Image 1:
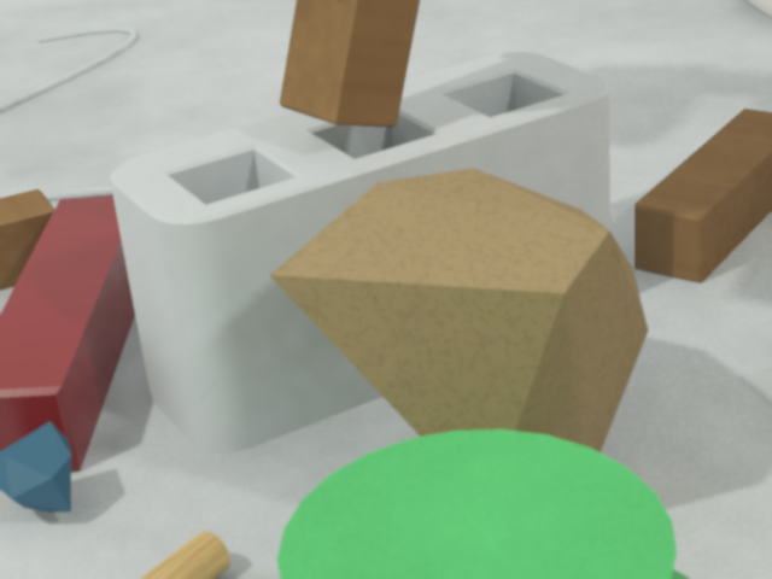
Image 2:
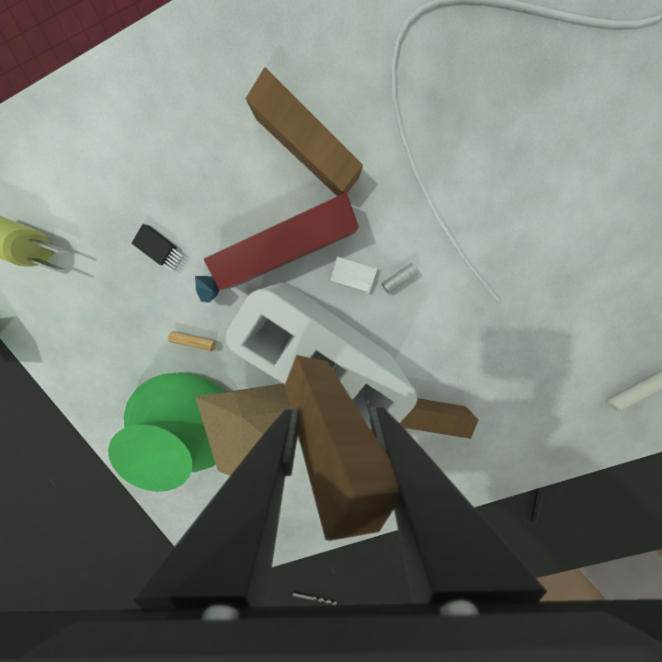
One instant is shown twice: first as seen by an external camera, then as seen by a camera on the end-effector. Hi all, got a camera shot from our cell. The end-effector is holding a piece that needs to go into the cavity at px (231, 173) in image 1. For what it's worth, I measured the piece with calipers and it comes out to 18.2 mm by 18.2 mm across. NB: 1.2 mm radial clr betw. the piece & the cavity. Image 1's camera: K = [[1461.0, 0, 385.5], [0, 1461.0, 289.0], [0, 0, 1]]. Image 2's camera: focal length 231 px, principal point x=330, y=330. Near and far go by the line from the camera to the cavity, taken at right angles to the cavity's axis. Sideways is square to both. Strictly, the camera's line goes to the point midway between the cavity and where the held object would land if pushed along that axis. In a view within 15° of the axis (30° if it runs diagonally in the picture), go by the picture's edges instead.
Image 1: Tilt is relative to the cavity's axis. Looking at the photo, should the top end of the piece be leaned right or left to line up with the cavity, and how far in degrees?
Left, 16°

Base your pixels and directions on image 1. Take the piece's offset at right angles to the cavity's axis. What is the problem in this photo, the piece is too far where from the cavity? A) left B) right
B

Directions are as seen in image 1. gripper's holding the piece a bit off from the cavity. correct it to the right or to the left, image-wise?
to the left

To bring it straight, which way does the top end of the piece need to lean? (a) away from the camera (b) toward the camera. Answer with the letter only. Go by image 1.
b

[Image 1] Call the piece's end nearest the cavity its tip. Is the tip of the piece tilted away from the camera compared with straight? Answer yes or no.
no

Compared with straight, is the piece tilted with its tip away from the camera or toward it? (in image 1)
It's tilted with its tip toward the camera.

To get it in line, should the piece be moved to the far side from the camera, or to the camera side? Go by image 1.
To the camera side, 10.0 mm.

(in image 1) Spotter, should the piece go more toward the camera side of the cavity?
Yes
